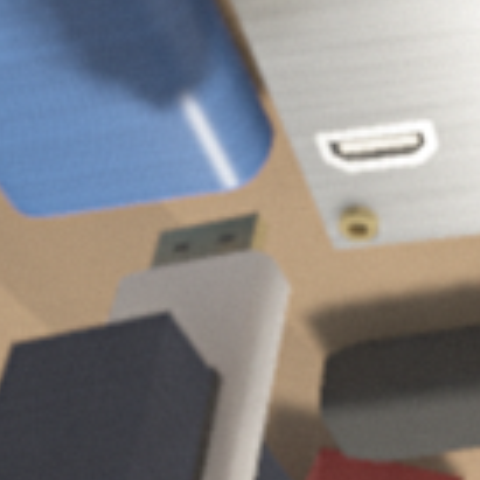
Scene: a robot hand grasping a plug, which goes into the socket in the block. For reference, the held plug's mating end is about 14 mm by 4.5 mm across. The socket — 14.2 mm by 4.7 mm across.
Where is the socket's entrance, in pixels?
(378, 147)

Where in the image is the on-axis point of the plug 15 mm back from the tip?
(196, 318)

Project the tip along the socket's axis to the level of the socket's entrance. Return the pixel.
(242, 120)

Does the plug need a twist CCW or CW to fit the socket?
It needs a 6° twist CW.

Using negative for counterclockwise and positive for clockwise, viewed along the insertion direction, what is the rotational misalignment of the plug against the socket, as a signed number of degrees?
-6°

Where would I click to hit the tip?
(217, 232)

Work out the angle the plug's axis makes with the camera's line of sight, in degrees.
45°

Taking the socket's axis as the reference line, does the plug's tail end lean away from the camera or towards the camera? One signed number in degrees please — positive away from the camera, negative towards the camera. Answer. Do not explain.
-2

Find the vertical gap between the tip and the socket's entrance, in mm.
22 mm
